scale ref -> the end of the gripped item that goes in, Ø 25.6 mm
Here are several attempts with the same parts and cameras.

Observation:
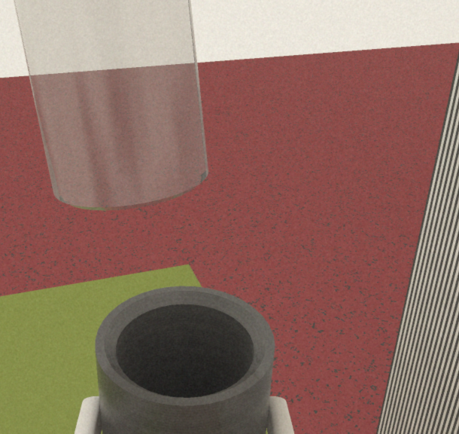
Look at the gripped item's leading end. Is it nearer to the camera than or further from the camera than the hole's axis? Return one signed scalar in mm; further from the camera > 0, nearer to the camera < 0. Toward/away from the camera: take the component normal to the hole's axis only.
+3
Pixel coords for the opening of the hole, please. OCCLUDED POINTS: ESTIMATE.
(185, 337)
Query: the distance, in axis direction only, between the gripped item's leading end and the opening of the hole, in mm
30 mm

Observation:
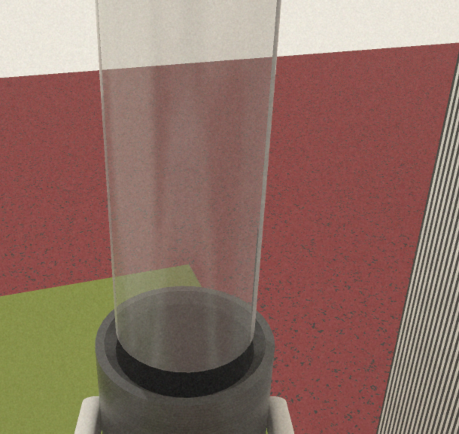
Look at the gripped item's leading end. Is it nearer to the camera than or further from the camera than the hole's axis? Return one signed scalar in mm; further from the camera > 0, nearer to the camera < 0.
0
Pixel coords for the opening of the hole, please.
(185, 337)
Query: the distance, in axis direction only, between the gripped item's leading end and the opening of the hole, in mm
2 mm

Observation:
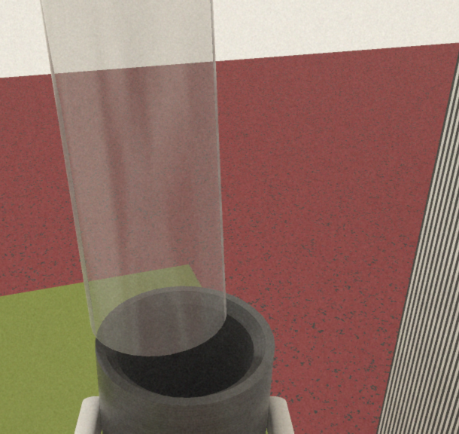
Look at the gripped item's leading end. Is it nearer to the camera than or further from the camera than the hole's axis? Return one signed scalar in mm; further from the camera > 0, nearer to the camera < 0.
+3
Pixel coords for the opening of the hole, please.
(185, 337)
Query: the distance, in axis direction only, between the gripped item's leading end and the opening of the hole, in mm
3 mm

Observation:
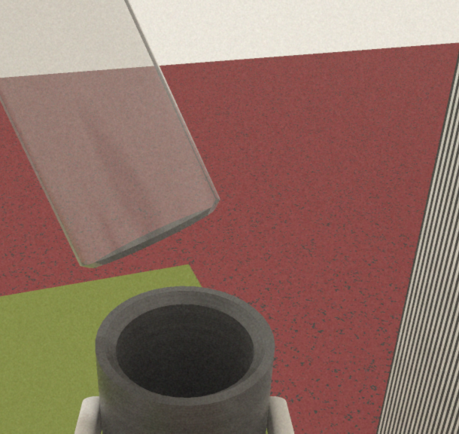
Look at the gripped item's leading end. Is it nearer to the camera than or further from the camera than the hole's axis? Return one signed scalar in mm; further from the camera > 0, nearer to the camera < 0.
-1
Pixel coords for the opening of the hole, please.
(185, 337)
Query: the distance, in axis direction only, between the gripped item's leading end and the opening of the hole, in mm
23 mm

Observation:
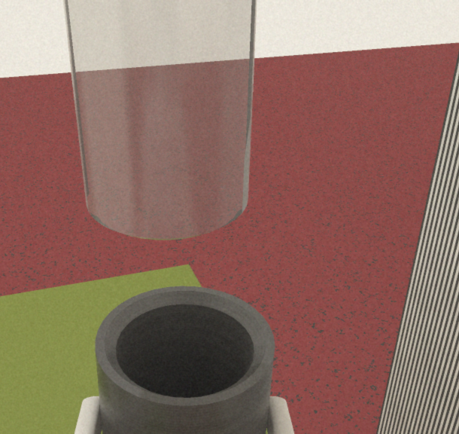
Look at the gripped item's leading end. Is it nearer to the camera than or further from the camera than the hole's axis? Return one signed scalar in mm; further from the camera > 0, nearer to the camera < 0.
-2
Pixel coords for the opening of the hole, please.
(185, 337)
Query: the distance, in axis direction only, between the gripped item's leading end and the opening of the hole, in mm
30 mm

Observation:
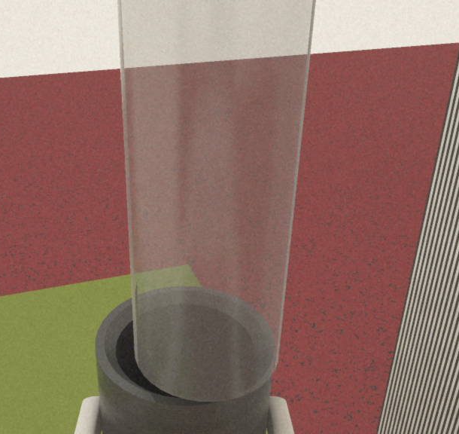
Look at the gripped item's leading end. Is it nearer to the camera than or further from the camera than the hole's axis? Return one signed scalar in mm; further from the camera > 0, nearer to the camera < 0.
-5
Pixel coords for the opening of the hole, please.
(185, 337)
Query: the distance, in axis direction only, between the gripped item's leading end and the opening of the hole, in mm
1 mm

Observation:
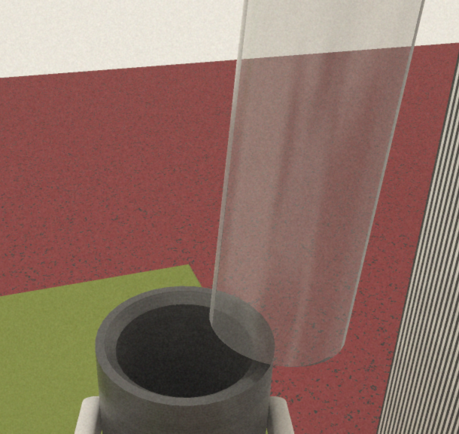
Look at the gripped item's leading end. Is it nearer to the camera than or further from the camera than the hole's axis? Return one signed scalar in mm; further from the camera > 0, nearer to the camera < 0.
+4
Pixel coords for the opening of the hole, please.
(185, 337)
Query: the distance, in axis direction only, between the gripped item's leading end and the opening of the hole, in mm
1 mm

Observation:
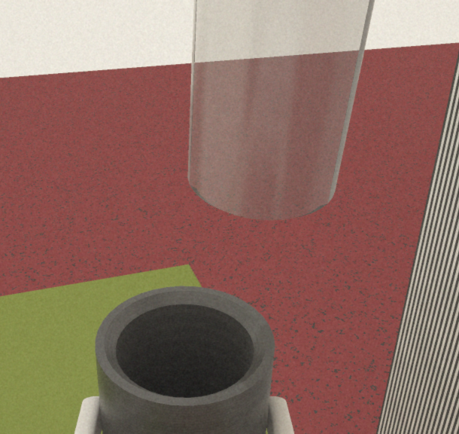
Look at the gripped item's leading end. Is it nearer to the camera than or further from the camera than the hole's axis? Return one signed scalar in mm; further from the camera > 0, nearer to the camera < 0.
+9
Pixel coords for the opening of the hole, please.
(185, 337)
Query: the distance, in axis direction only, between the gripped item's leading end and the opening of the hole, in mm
29 mm
